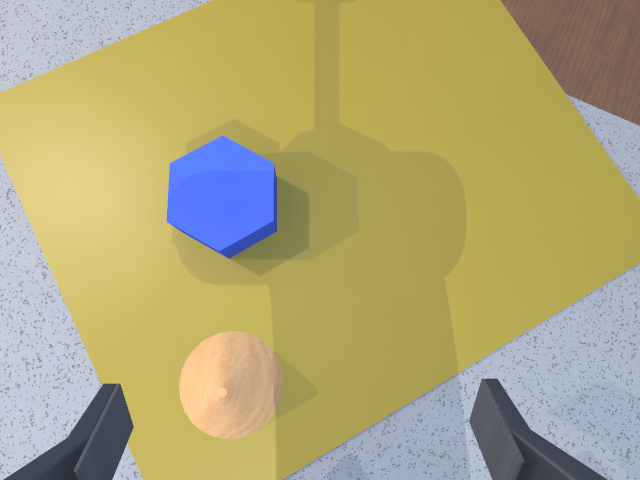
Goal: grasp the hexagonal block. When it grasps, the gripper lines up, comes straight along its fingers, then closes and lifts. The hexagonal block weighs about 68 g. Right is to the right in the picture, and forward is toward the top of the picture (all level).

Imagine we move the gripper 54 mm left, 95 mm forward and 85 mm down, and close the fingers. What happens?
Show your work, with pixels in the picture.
Open fingertips: (107, 191) and (305, 192)
Their height above the table: 20 mm
Way in: clear.
The fingers overlap it by 18 mm from their tips.
Width at the pads: 55 mm
Once gripped, the pads press on it head-on.
Weight: about 68 g
Center of mass: (226, 199)
The pads can hold that.
Answer: It's held firmly, and lifts cleanly.

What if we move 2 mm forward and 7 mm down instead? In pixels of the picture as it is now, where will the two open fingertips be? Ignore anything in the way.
(137, 394) and (466, 390)

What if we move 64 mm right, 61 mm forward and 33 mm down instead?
(328, 235) and (580, 235)

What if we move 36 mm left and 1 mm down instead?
(9, 406) and (361, 401)

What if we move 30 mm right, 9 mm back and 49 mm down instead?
(247, 403) and (498, 399)

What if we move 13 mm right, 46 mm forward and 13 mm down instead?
(191, 264) and (486, 263)

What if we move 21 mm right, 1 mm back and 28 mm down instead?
(215, 392) and (498, 388)

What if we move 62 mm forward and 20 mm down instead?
(164, 225) and (443, 225)
